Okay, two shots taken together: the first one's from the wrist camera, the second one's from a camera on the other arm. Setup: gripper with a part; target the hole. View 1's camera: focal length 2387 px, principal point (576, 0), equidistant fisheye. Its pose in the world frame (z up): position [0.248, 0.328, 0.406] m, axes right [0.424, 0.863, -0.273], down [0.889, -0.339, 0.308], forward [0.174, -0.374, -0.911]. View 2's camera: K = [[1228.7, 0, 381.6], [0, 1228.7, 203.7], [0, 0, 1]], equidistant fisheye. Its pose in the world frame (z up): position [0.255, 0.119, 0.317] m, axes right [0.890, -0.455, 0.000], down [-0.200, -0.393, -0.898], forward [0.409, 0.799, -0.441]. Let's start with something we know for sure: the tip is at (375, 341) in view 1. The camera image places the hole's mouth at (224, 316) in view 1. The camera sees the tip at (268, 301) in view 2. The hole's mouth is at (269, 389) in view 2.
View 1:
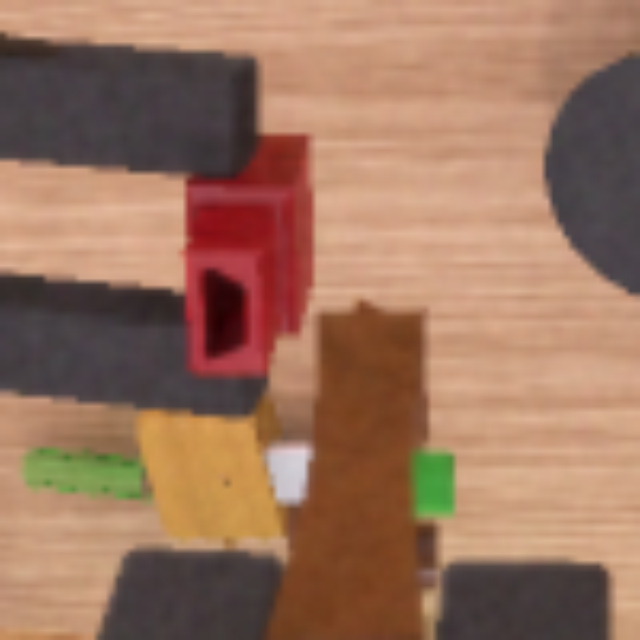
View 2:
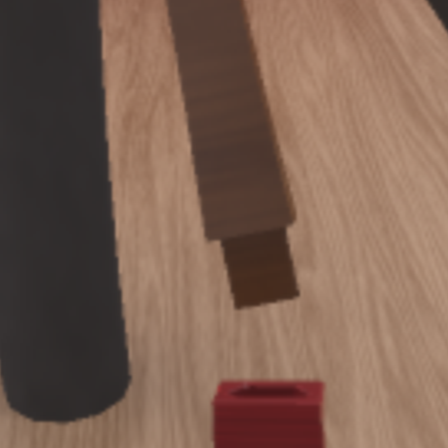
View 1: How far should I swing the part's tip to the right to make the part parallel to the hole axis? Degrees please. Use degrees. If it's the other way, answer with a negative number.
1.1
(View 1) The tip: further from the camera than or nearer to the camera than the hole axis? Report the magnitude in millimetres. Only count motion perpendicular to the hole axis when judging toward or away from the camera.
nearer, 4.4 mm
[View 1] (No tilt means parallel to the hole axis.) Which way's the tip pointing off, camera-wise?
Away from the camera.
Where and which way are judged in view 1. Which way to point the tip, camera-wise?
Toward the camera.
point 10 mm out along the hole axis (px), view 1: (207, 371)
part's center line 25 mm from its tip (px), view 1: (368, 437)
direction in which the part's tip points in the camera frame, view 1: [-0.06, -0.13, 0.99]
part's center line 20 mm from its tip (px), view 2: (232, 131)
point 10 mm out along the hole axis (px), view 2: (266, 298)
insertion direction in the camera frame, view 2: [0.00, 0.98, 0.19]
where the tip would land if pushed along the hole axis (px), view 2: (269, 351)
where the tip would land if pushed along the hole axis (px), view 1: (381, 308)
